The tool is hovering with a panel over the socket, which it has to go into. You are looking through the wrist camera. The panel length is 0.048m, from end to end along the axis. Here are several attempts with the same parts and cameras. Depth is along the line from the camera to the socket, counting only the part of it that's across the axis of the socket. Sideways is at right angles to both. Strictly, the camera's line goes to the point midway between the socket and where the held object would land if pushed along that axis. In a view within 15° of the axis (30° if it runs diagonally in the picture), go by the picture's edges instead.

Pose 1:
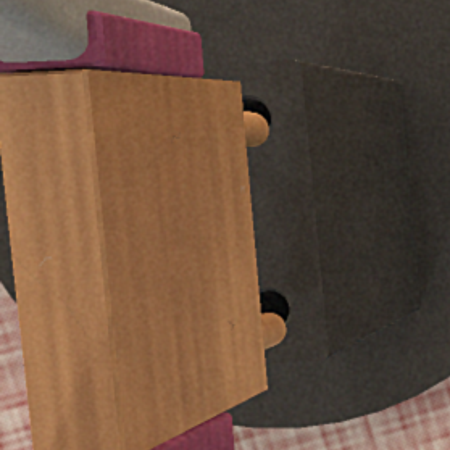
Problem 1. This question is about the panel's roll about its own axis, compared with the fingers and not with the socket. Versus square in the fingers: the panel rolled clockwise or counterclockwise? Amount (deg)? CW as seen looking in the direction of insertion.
0.0°
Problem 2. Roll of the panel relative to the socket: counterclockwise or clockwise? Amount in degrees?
1.1° clockwise
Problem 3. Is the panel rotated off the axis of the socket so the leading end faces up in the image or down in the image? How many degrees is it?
0.7° up

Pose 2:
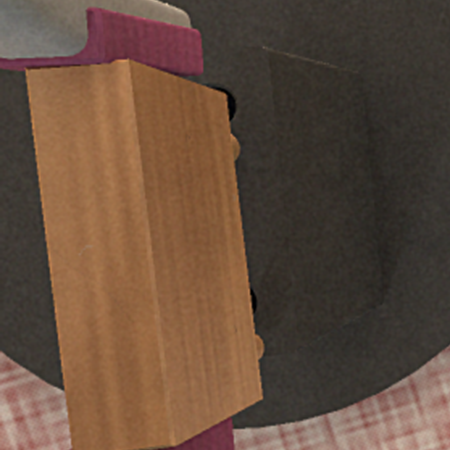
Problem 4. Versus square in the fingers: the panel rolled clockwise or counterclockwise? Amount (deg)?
3.3° counterclockwise
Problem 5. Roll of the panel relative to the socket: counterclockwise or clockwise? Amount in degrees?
1.9° counterclockwise
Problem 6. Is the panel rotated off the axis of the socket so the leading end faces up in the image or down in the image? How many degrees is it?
3.1° down

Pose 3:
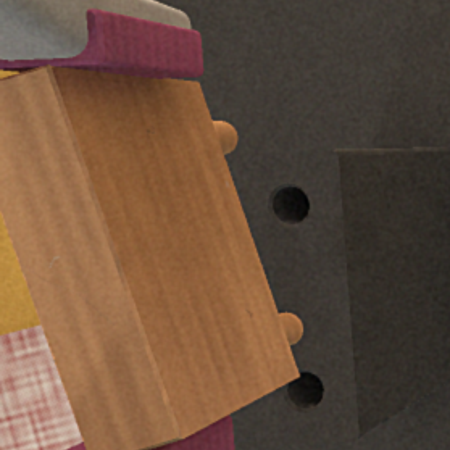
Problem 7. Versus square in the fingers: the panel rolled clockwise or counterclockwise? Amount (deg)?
14.2° counterclockwise
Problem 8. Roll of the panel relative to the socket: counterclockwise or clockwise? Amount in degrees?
14.2° counterclockwise

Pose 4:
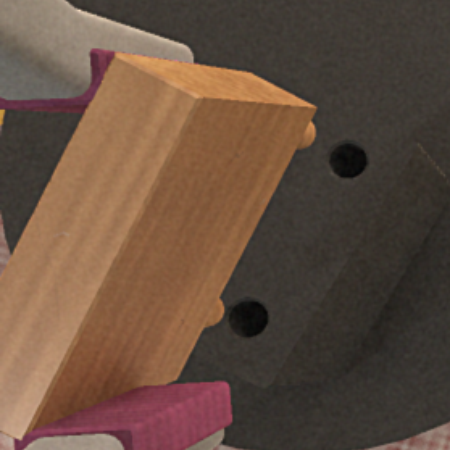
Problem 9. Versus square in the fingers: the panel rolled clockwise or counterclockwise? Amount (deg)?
30.8° clockwise
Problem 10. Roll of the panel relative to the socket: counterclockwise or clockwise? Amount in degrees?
0.7° counterclockwise
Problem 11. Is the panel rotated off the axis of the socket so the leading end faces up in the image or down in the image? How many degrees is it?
13.4° up

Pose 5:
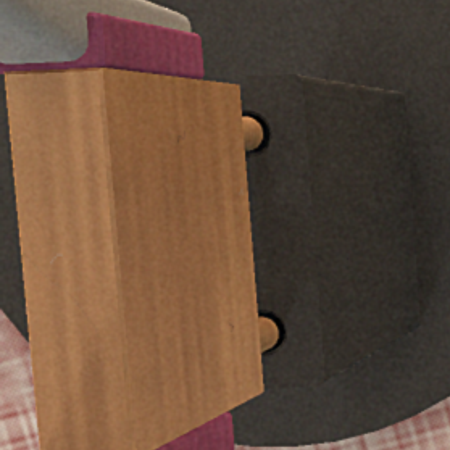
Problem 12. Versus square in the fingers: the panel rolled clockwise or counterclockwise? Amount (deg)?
0.0°
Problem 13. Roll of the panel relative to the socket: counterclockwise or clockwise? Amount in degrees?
0.0°
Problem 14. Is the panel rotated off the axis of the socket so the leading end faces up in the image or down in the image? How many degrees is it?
0.0°

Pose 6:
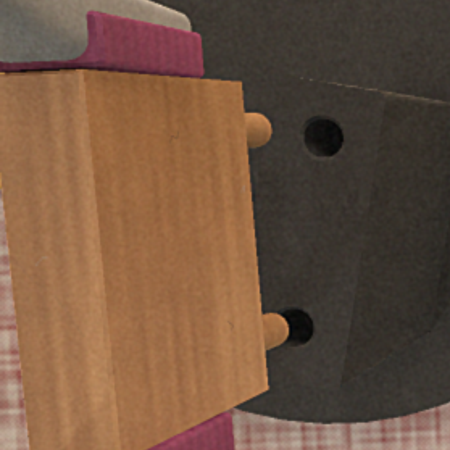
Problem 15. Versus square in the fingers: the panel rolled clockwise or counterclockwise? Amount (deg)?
0.0°
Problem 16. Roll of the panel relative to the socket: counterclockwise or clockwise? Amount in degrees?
12.8° counterclockwise
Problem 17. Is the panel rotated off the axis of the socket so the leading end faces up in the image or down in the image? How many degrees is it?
0.4° up

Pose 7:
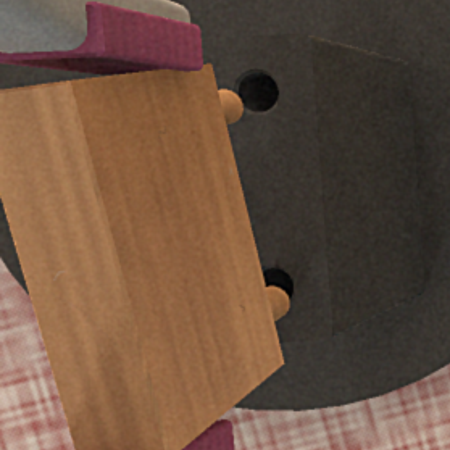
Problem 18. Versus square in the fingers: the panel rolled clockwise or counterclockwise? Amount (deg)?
5.3° counterclockwise
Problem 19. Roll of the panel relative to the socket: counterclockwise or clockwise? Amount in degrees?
5.3° counterclockwise
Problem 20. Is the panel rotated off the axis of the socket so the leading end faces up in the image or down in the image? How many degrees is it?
7.9° up

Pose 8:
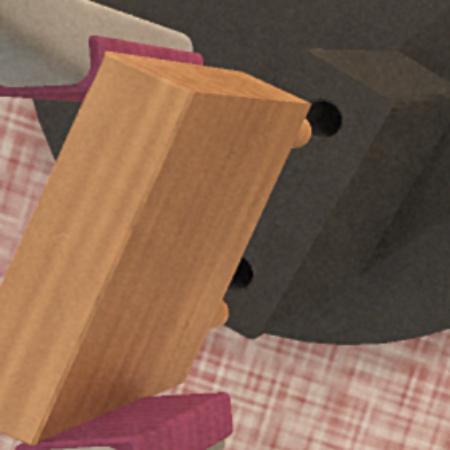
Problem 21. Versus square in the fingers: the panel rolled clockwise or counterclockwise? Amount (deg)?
28.1° clockwise
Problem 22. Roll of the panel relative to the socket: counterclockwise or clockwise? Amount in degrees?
6.6° counterclockwise
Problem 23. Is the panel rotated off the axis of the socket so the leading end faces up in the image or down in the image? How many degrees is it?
4.8° down
